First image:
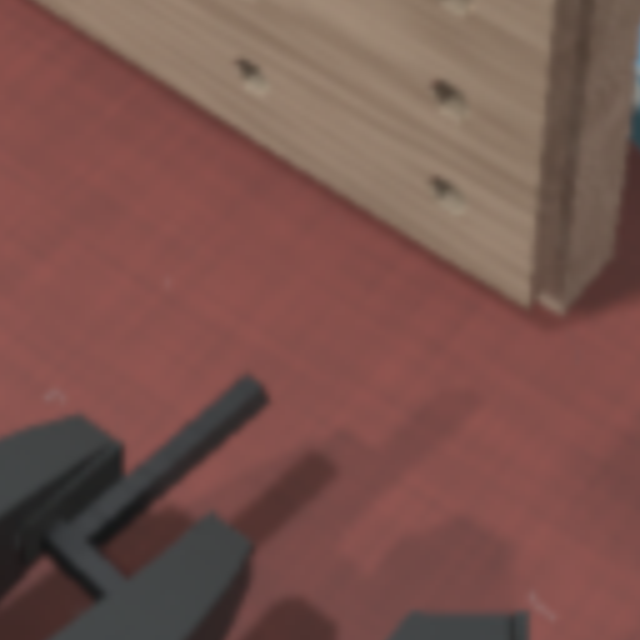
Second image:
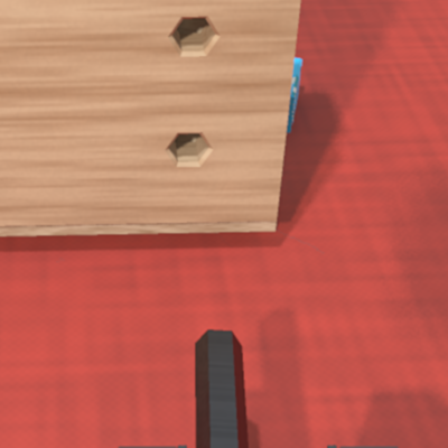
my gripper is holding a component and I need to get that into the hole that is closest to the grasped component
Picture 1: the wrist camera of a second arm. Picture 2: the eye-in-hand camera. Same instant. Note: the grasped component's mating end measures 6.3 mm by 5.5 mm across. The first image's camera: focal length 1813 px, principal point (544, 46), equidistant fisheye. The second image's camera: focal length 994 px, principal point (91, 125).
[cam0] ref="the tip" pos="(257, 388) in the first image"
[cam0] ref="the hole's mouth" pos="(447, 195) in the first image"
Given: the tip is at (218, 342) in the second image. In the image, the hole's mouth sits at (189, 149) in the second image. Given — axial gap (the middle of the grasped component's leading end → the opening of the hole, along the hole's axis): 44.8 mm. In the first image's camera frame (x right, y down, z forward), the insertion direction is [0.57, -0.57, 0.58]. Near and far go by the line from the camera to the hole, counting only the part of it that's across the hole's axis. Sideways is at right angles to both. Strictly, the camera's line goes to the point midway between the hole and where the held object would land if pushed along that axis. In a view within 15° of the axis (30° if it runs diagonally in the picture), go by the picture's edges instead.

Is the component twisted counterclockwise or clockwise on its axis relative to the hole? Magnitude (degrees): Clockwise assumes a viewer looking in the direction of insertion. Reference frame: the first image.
1 deg clockwise
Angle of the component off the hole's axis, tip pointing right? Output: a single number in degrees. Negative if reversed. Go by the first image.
5
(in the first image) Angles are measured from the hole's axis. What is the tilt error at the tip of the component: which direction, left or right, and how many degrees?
Right, 5°
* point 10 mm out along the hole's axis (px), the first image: (407, 236)
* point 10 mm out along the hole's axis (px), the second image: (194, 185)
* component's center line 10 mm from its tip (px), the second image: (220, 401)
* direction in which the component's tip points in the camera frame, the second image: [0.08, -0.55, 0.83]
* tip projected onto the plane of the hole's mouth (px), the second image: (189, 148)
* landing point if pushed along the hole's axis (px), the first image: (447, 194)
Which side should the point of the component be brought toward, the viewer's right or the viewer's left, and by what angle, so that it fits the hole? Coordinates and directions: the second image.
The viewer's left, 5°
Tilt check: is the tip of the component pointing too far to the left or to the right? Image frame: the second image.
right
